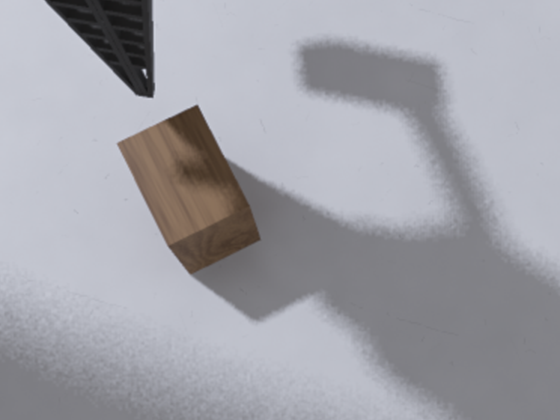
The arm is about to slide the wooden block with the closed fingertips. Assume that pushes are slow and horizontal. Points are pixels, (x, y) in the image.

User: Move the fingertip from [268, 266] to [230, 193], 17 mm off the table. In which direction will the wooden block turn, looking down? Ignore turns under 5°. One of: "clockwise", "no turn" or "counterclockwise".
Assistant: counterclockwise
